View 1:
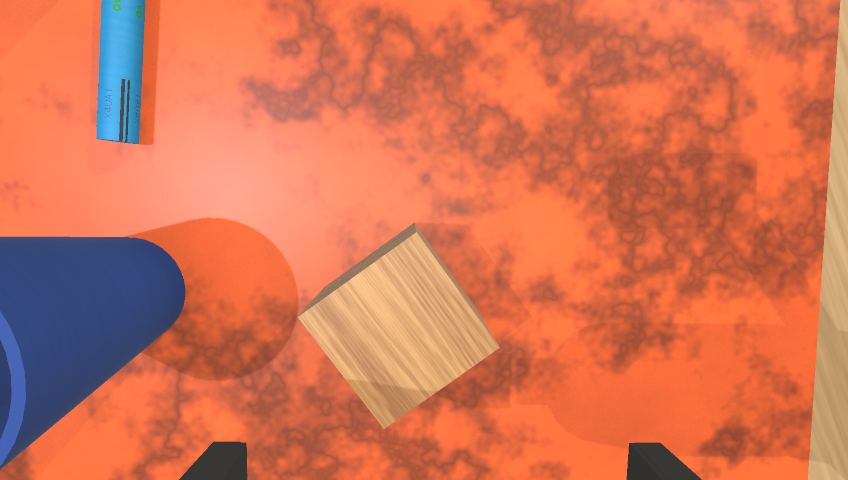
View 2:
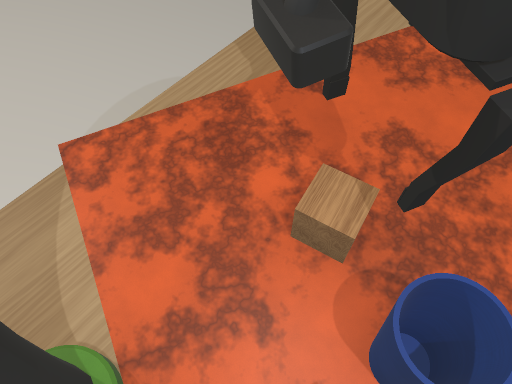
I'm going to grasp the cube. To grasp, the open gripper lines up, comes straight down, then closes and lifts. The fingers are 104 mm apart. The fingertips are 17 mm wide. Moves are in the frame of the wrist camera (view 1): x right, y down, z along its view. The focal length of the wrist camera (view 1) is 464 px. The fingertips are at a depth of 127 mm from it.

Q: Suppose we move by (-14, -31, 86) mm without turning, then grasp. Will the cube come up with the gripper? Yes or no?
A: Yes

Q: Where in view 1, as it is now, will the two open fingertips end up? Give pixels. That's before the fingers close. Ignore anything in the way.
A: (289, 308) and (516, 311)

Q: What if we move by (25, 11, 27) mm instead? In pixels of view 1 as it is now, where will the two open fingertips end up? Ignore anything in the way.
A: (356, 464) and (666, 464)

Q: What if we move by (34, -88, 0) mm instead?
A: (375, 144) and (750, 154)
